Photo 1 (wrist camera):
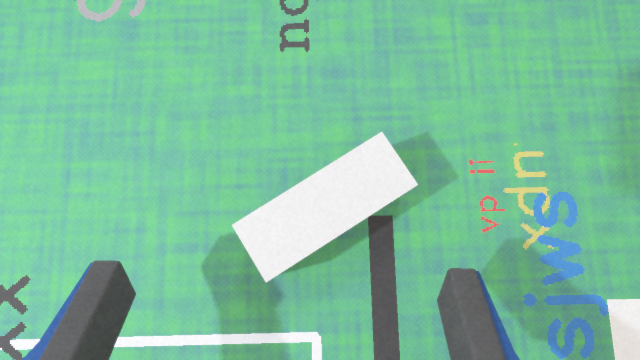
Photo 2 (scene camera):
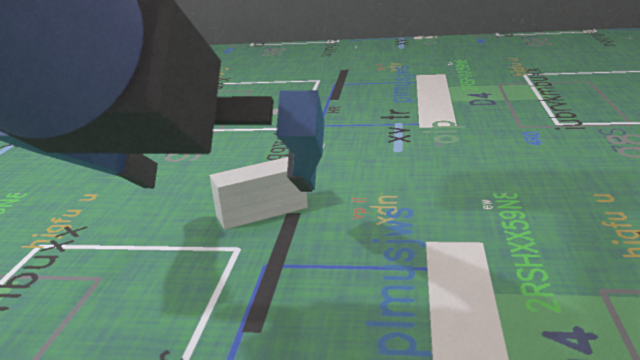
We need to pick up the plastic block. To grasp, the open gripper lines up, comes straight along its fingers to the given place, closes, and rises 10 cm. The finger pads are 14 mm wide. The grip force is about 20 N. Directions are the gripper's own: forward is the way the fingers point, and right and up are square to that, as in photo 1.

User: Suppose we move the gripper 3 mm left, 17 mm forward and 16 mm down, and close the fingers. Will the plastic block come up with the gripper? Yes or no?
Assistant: No

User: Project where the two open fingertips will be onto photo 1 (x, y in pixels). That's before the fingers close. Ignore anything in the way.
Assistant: (152, 265) and (414, 270)

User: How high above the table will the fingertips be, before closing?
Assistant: 15 mm

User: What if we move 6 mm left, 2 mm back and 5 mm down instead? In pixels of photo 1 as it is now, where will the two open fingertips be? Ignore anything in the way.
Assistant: (114, 293) and (421, 299)
